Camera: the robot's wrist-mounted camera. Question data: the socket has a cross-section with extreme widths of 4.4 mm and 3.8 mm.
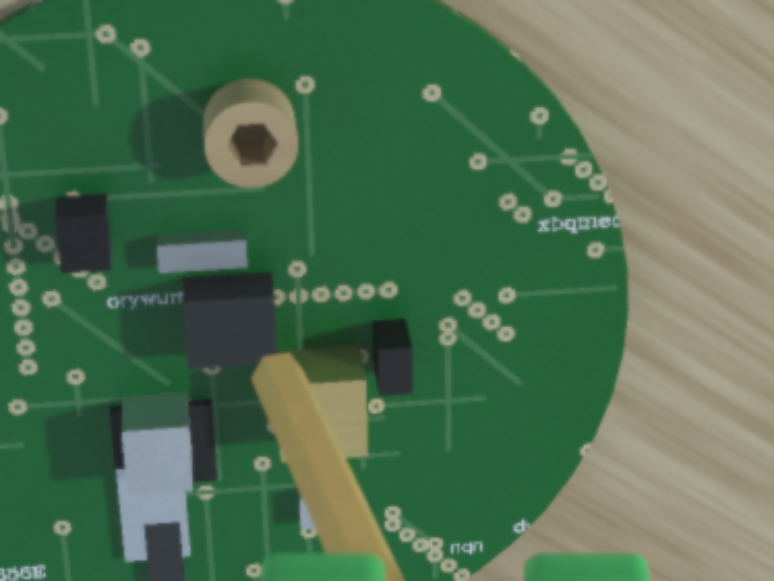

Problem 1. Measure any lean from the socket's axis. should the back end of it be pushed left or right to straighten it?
left
